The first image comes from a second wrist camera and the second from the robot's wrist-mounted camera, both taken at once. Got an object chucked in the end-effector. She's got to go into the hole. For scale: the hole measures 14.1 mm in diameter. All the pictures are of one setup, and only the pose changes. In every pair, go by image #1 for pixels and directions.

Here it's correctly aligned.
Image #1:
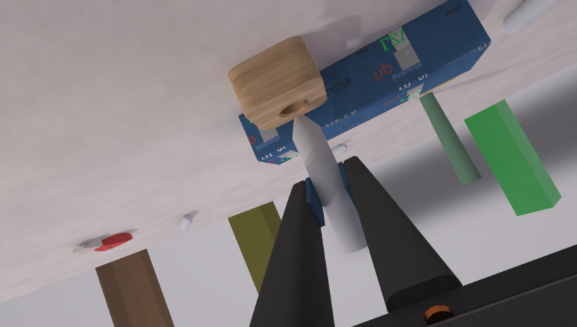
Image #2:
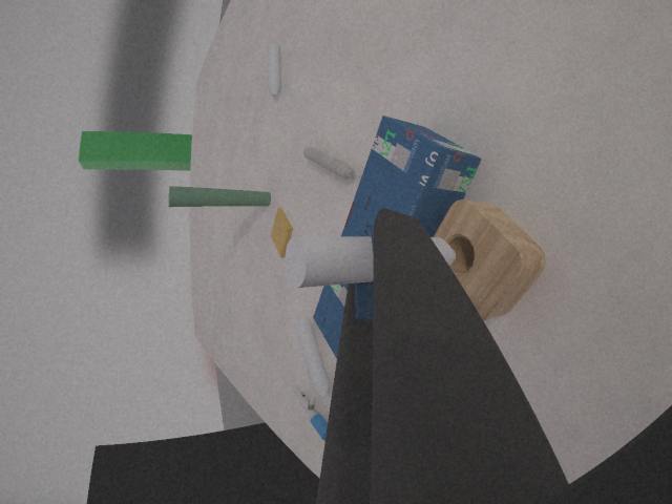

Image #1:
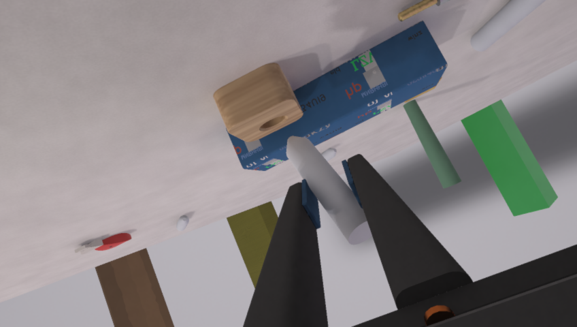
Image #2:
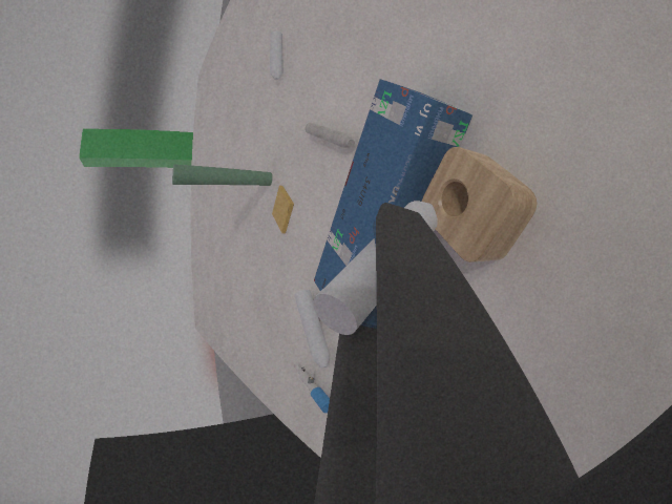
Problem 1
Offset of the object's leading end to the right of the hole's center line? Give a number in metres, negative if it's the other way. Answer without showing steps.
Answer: 0.0049

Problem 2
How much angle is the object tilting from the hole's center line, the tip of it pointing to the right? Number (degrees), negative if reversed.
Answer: -9

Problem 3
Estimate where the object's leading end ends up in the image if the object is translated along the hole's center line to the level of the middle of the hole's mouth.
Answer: (282, 118)

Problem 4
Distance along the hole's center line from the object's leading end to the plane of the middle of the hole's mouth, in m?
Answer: 0.0119 m

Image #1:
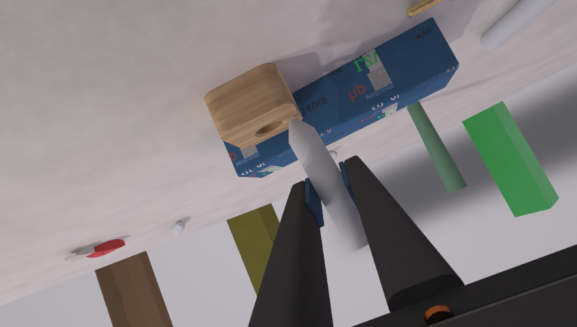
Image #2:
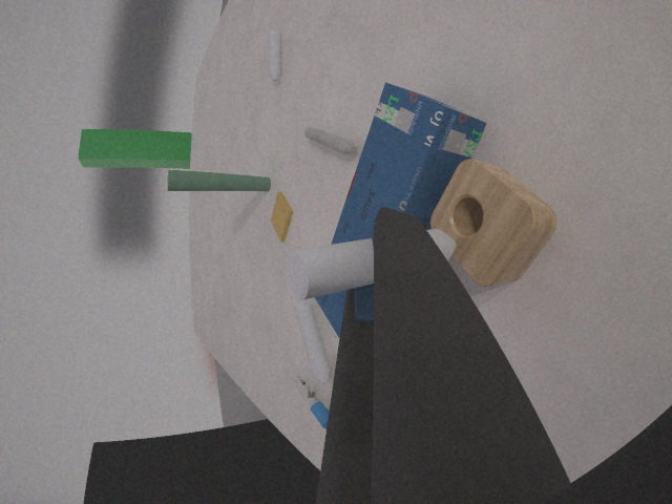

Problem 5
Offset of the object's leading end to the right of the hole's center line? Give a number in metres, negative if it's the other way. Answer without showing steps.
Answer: 0.0112

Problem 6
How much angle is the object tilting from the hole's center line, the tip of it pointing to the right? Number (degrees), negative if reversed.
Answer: -5

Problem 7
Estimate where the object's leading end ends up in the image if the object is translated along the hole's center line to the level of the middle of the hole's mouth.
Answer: (291, 117)

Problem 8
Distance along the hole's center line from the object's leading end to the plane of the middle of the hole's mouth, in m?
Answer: 0.0022 m
